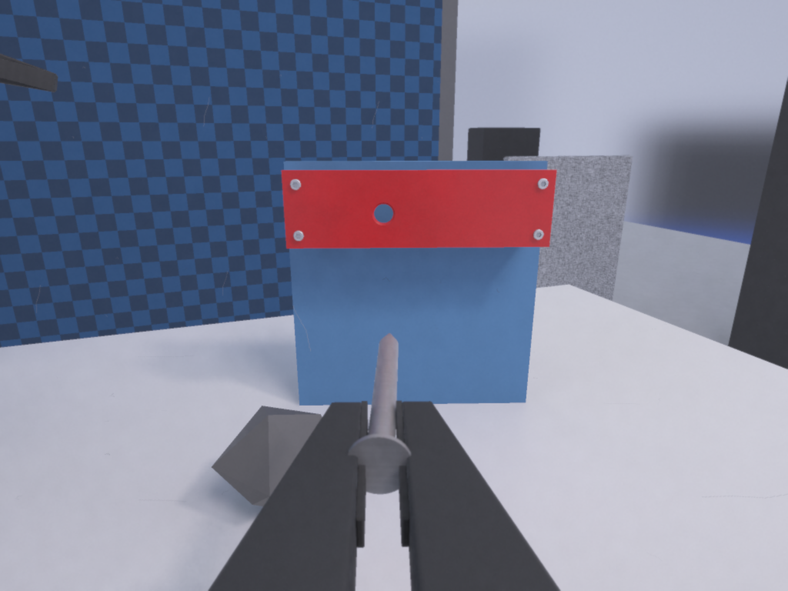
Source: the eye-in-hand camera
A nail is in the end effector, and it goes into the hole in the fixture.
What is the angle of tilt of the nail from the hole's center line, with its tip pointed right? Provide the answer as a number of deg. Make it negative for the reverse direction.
3
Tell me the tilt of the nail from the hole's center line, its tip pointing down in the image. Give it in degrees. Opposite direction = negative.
0
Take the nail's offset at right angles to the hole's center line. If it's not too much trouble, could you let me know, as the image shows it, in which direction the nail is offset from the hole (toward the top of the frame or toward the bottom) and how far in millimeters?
Toward the bottom of the frame, 23.4 mm
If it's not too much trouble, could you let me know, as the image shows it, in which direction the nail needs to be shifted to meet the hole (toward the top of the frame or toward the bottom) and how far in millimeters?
Toward the top of the frame, 23.4 mm
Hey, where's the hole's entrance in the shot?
[383, 214]
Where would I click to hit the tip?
[389, 334]
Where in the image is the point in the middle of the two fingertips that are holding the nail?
[381, 412]
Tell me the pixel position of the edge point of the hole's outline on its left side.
[373, 214]
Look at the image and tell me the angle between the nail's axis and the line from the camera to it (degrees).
22 degrees
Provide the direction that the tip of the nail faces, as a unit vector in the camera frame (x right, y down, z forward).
[0.03, -0.32, 0.95]
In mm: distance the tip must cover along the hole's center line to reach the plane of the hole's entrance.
Hard to tell from nearly end-on: probably 67 to 89 mm. A side view would help.
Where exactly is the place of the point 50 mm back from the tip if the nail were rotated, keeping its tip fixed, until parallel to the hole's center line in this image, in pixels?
[394, 429]
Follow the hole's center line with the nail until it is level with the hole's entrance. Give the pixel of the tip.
[386, 268]
